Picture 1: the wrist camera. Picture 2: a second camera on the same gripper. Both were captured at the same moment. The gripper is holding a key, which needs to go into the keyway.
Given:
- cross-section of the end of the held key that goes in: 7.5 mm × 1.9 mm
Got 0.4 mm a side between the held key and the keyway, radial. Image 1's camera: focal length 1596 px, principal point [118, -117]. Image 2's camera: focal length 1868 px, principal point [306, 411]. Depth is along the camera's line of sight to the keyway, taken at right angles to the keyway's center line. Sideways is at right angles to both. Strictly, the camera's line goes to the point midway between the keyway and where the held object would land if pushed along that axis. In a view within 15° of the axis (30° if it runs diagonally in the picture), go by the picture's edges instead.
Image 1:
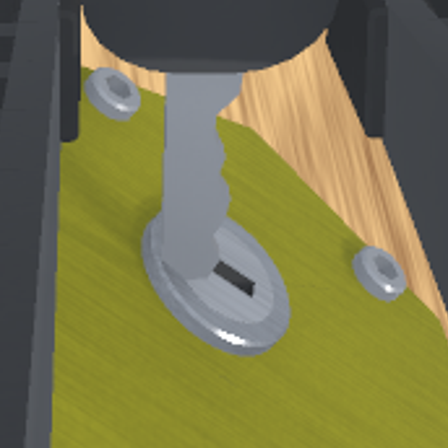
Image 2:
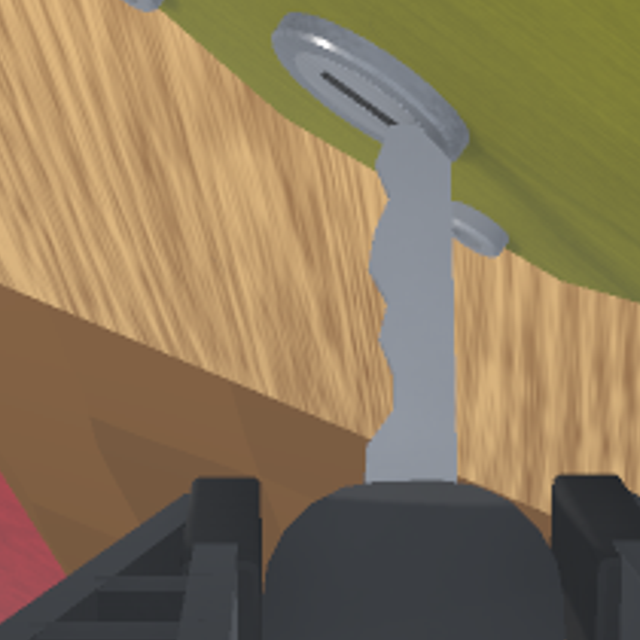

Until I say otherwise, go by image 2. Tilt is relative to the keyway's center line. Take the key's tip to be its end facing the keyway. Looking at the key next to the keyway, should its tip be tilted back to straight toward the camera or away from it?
Its tip should be tilted back toward the camera.
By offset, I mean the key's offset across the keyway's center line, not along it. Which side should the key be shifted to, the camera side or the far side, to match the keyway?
The far side, 3.5 mm.
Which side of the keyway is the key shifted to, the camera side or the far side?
The camera side, 3.5 mm.
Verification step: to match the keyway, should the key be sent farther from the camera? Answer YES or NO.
YES
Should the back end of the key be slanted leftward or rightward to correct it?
It should be slanted leftward.
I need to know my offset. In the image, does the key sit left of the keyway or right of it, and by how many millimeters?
Right of it, 4.1 mm
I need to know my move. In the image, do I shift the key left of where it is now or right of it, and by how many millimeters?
Left of it, 4.1 mm
